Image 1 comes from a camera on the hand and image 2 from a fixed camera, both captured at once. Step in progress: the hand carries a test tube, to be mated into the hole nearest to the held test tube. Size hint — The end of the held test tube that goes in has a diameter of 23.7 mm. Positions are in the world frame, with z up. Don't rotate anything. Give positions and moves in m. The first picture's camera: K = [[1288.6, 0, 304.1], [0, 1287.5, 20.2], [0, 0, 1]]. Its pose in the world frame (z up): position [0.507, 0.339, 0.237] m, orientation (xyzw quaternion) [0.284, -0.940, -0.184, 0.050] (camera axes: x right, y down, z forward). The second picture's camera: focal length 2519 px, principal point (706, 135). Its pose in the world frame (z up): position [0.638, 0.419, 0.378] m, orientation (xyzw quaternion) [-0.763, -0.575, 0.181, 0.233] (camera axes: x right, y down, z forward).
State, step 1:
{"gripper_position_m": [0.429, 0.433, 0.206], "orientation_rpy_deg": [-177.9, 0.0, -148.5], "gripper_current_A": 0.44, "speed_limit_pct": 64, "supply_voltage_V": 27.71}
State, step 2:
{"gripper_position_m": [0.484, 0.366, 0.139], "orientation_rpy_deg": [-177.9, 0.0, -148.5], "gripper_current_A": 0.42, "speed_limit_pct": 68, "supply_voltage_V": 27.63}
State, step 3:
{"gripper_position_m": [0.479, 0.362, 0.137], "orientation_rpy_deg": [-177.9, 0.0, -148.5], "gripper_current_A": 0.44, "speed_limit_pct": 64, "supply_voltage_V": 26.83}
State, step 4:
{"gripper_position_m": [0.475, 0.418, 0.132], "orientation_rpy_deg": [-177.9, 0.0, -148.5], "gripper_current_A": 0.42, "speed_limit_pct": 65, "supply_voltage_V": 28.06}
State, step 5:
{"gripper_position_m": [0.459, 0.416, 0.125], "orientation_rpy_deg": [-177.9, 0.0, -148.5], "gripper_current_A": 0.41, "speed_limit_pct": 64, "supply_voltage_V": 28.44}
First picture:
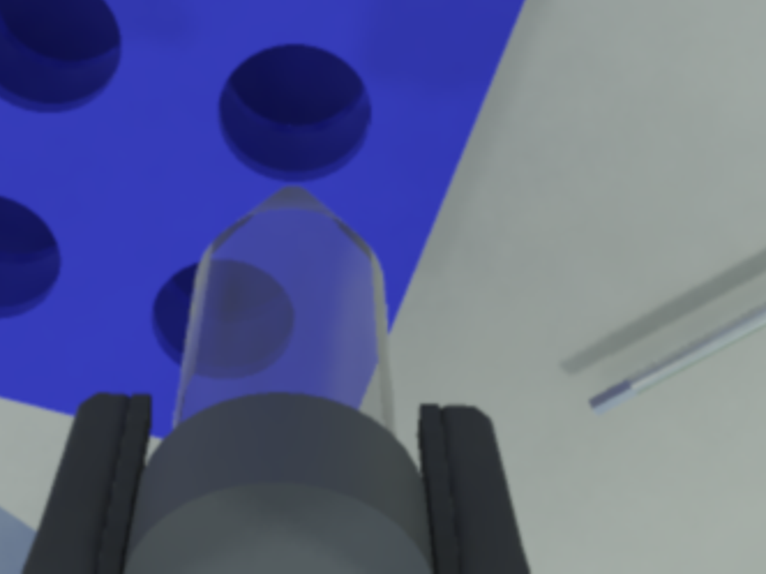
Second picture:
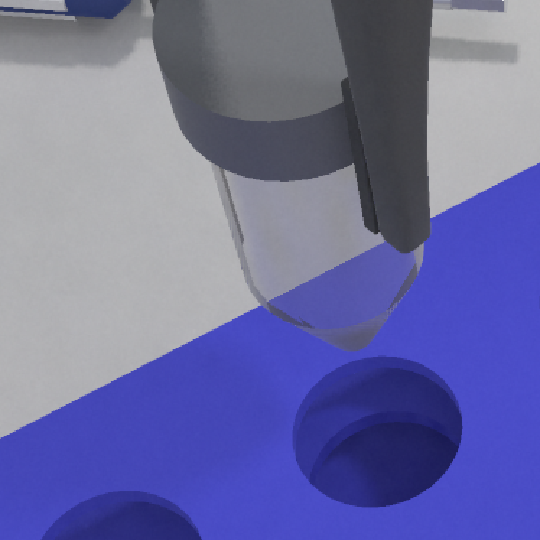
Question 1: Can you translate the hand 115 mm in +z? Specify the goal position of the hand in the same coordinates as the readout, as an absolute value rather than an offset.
[0.459, 0.416, 0.240]

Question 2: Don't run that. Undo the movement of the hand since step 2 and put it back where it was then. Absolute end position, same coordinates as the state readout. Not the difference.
[0.484, 0.366, 0.139]

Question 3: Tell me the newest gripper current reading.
0.41 A

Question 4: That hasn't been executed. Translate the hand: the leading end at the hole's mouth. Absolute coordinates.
[0.459, 0.416, 0.097]
